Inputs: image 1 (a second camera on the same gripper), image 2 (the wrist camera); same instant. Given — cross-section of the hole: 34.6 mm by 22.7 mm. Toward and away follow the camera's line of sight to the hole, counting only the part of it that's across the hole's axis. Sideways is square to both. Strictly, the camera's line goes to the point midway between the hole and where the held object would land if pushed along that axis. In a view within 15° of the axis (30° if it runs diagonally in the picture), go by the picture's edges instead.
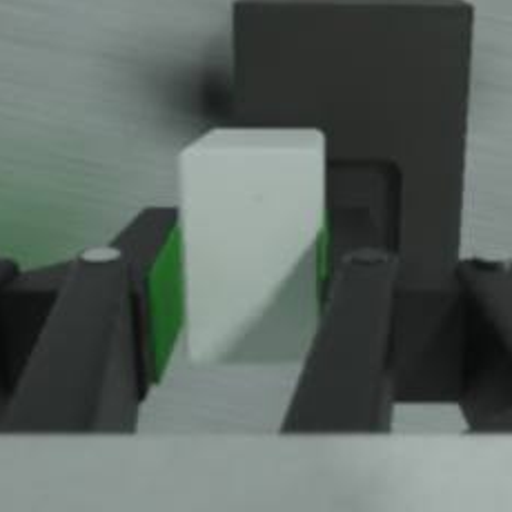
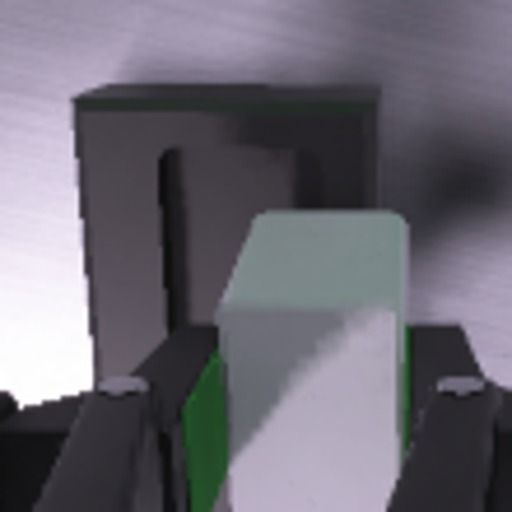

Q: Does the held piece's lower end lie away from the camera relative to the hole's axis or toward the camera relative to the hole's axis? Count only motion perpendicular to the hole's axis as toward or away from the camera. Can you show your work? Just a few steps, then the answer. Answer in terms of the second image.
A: The second image: leading end at [333, 322], hole at [243, 270]
The first image: leading end at [266, 219], hole at [337, 249]
Let g be the gap along the axis, d the offset away from the second image's camera, and s the offset to the right in the second image
s ≈ 14.4 mm
In the second image it looks -0.2 mm out along the axis: 0.28 g + 0.95 d - 0.15 s = -0.2
In the first image it looks -5.6 mm out along the axis: 0.32 g - 0.87 d - 0.38 s = -5.6
Solving: g = 2.9 mm, d = 1.2 mm
=> away

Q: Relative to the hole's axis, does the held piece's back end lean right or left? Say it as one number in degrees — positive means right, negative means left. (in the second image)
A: 3

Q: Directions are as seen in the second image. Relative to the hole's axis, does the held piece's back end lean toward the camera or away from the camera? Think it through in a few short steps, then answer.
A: If it were straight, the held piece would be seen about 17° from end-on
It's seen about 23° from end-on
Its back end leans 23 - 17 = 6° away from the camera, so its leading end points toward the camera
=> away

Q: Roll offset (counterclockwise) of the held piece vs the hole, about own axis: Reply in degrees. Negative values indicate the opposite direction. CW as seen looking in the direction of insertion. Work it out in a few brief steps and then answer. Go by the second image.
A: Across its leading end, its midline runs from [266, 322] to [401, 322]
Matched to the hole, that would run from [266, 321] to [401, 323]
So it's rolled about 1° counterclockwise
=> 1

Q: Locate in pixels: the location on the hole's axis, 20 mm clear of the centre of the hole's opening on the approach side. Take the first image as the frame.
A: [338, 289]

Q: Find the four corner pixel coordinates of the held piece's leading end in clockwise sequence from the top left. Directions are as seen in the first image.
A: [211, 133], [319, 133], [319, 302], [216, 302]

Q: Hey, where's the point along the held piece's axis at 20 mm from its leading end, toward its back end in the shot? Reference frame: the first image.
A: [258, 242]

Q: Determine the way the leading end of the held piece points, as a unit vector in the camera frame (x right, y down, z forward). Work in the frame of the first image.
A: [0.00, -0.21, 0.98]

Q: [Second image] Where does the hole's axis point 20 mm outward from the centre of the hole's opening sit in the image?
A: [220, 308]

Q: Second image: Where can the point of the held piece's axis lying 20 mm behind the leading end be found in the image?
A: [323, 384]

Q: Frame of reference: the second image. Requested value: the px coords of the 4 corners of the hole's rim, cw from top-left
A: [156, 146], [322, 148], [325, 387], [169, 385]

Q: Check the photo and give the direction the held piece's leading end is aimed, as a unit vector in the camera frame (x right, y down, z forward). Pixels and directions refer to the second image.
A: [0.00, -0.43, 0.90]

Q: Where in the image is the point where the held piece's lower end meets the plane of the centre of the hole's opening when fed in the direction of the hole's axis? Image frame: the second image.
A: [335, 316]

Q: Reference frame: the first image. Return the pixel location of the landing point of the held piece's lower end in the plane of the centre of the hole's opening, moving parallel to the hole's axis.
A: [267, 215]
